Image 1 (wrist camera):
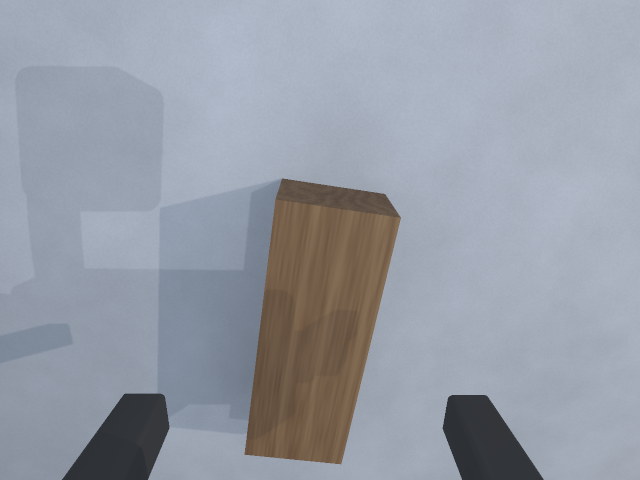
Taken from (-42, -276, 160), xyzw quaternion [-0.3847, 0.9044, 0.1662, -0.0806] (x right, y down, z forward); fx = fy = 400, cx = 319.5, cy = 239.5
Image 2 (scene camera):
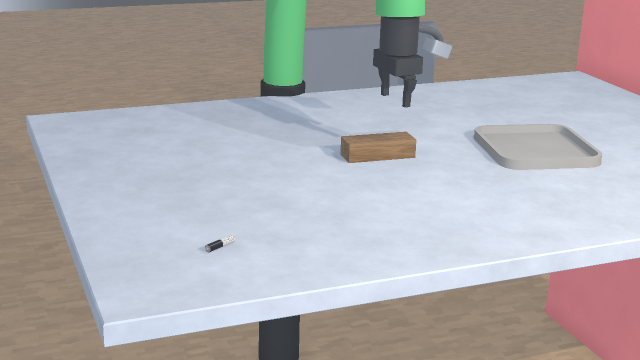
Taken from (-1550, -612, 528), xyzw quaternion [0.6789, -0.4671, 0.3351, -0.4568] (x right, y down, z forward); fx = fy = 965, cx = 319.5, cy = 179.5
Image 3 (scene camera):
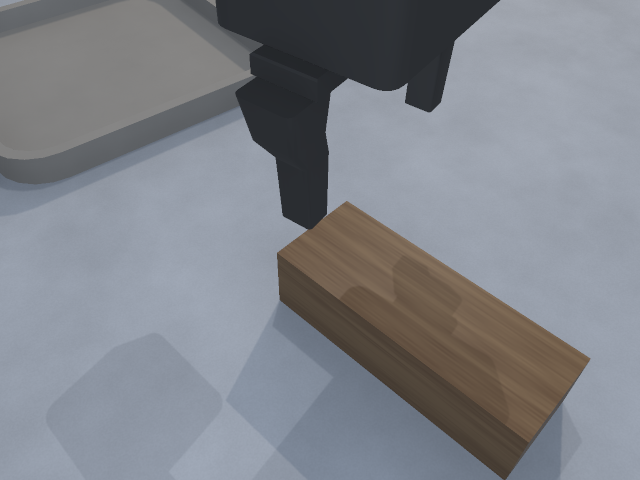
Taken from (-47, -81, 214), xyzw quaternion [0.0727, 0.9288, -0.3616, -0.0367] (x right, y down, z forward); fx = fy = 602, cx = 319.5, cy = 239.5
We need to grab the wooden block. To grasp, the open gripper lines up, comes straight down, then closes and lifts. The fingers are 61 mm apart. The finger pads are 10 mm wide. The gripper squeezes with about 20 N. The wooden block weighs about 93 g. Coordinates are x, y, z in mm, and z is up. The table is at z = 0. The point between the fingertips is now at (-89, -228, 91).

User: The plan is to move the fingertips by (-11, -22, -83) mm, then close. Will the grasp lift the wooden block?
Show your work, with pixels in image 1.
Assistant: Open fingertips: (291, 240) and (440, 243)
Their height above the table: 8 mm
Way in: a finger hits the wooden block at (287, 277).
Answer: No.

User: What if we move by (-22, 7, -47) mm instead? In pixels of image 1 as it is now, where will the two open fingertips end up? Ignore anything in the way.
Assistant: (249, 355) and (424, 356)

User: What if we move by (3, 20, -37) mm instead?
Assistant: (157, 352) and (352, 353)

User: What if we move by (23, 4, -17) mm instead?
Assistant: (106, 317) and (355, 319)

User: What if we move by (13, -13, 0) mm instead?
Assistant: (157, 342) and (456, 344)

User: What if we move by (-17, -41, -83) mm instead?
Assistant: (336, 220) and (487, 222)

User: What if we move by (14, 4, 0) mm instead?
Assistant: (103, 385) and (391, 387)
